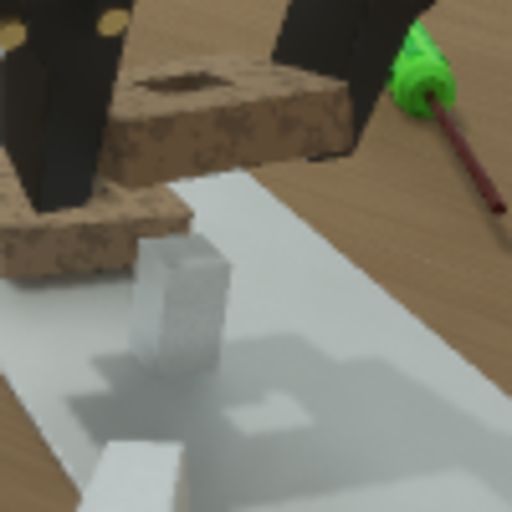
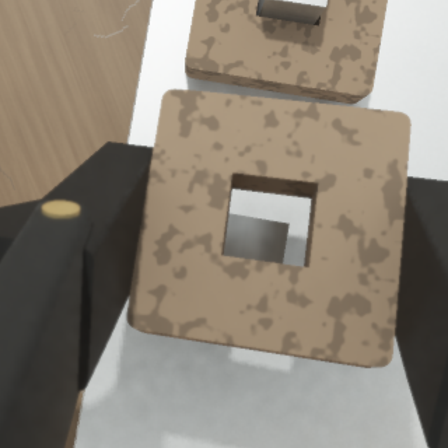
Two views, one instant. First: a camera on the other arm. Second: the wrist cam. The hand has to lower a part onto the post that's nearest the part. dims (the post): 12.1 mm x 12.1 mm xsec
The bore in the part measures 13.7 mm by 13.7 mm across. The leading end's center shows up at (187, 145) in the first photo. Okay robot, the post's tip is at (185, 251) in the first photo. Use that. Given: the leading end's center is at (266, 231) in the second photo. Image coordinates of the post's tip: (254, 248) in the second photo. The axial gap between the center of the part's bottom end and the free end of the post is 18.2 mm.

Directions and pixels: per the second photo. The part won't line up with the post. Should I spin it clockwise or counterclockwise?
Spin it 1.8° clockwise.
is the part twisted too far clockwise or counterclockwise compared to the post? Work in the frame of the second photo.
counterclockwise
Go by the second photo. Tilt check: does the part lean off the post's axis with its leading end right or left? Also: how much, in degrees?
4.2 degrees right
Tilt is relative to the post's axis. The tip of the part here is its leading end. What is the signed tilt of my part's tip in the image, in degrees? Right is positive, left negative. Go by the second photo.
4.2°
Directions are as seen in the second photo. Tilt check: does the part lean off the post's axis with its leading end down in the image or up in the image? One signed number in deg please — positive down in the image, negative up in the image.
11.7
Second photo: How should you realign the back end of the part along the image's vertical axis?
Tilt it down
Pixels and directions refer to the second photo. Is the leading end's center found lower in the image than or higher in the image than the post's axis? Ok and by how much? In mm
3.5 mm higher
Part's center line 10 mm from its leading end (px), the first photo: (184, 87)
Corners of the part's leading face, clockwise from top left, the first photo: (31, 143), (236, 108), (355, 149), (127, 191)
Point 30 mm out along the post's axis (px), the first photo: (207, 86)
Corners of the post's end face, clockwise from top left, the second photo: (229, 213), (289, 223), (279, 283), (218, 273)
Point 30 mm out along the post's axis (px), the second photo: (274, 255)
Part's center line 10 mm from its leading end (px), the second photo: (269, 219)
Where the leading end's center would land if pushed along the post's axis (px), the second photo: (255, 230)
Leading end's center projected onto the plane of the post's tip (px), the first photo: (175, 242)
